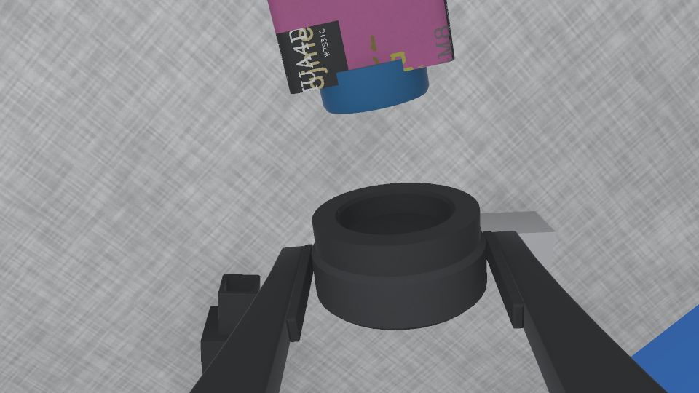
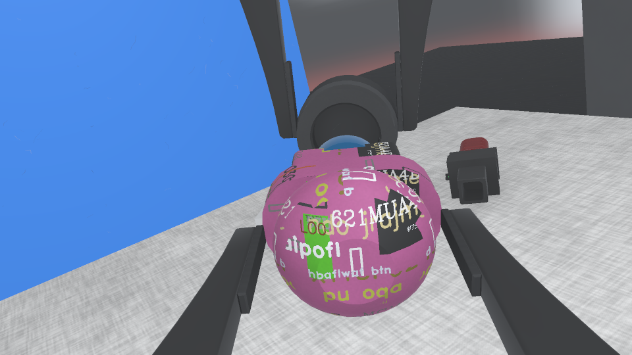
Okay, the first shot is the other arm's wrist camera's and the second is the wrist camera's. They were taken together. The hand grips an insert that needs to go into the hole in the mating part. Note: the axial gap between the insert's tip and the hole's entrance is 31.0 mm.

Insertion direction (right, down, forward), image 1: [0.10, 0.94, 0.34]
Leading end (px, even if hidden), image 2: (346, 166)
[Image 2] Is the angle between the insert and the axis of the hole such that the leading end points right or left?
Left
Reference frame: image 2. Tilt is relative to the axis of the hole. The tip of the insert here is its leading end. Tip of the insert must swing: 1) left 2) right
2
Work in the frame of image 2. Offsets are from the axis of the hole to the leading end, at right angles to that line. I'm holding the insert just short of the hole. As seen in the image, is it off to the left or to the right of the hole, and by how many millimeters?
To the right, 2.8 mm
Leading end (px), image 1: (376, 99)
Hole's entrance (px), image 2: (345, 137)
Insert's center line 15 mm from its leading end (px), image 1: (365, 42)
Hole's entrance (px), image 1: (394, 209)
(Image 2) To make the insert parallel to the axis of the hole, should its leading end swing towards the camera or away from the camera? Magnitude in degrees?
2° towards
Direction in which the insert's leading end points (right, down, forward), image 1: [0.21, 0.92, 0.34]
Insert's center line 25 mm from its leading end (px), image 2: (348, 191)
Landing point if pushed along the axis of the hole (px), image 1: (386, 207)
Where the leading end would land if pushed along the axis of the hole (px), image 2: (350, 141)
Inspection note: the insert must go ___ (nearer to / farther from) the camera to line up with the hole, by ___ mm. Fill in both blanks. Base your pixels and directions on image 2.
Nearer to, 1.5 mm
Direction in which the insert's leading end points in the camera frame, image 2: [0.02, -0.39, 0.92]
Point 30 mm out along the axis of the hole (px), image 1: (385, 104)
